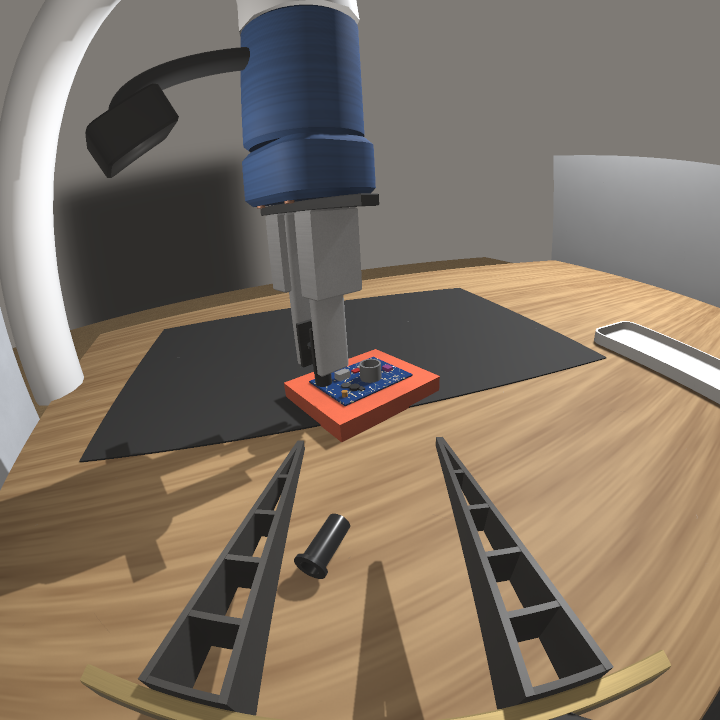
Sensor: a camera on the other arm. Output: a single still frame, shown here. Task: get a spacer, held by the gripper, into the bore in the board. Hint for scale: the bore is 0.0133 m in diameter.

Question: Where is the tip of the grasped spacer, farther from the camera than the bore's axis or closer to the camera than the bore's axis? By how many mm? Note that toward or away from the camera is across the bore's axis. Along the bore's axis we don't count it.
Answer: 27.3 mm closer

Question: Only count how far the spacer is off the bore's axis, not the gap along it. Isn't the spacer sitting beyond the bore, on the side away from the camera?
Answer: No

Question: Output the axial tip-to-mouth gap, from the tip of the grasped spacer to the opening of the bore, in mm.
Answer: 1.1

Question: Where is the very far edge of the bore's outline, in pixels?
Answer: [369, 359]

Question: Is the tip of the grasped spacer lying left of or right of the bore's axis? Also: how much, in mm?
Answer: 33.3 mm left

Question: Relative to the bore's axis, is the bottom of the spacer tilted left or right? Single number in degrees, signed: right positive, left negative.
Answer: 0.0

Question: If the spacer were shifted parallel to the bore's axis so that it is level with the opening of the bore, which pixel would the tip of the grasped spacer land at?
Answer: [323, 384]

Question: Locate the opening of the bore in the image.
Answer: [370, 363]

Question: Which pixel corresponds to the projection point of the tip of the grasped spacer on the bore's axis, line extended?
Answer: [370, 362]

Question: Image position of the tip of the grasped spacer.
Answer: [323, 382]
